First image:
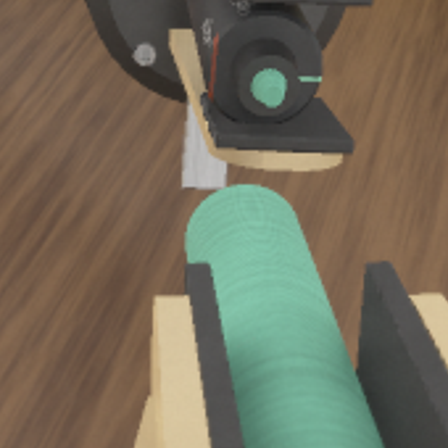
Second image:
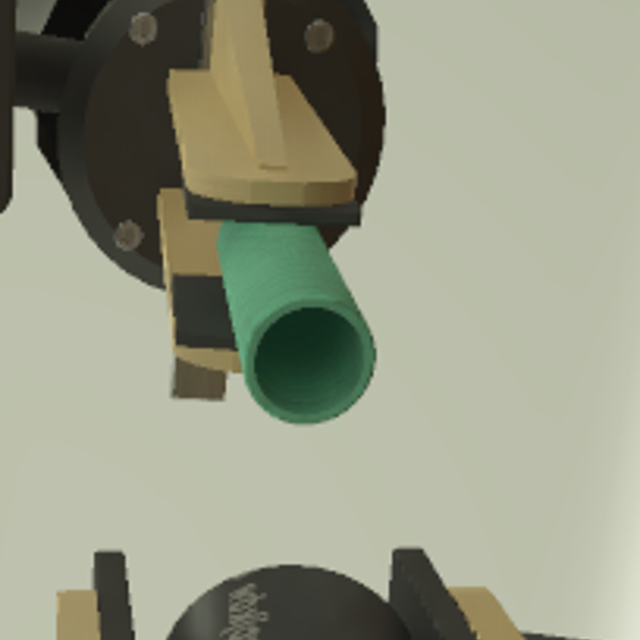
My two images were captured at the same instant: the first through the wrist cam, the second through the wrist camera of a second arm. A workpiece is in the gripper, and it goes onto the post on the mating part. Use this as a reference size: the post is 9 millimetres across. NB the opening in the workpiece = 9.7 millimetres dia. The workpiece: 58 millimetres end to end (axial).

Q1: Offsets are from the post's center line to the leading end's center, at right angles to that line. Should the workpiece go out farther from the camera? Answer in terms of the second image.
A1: Yes
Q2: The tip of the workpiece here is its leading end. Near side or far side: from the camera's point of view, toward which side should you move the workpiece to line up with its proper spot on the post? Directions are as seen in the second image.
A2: Far side
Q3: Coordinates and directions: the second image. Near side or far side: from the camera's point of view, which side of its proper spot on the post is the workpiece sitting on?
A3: Near side
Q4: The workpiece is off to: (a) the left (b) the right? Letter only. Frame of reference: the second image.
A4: b
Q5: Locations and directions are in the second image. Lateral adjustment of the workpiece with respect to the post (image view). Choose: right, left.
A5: Left
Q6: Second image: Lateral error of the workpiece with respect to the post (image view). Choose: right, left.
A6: Right
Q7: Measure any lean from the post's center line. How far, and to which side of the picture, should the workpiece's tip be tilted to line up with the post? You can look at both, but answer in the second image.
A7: 2° to the left
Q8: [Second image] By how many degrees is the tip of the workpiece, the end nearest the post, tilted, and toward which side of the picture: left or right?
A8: 2° to the right
